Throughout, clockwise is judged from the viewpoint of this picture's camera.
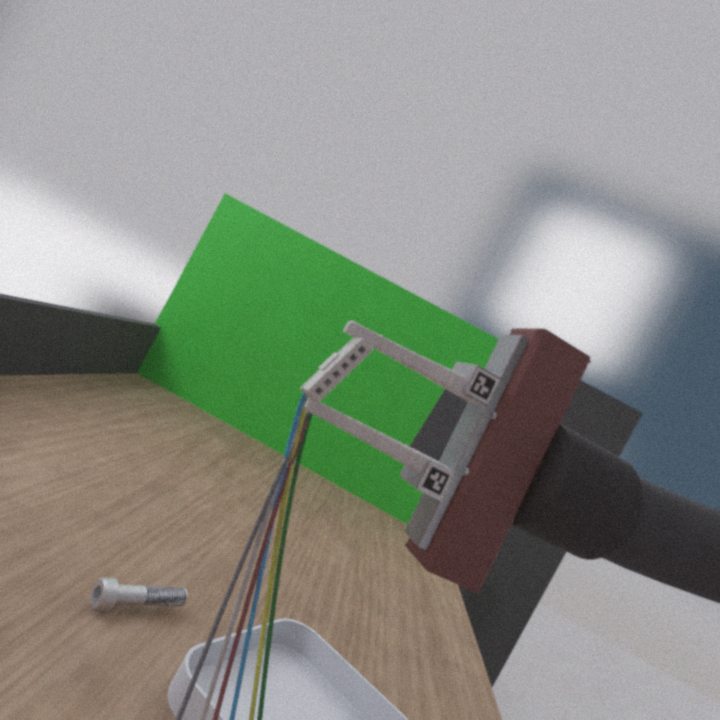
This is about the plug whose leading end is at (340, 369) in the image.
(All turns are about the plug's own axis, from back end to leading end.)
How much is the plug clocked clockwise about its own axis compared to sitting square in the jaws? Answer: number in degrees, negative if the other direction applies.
19.7
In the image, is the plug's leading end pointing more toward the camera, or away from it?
toward
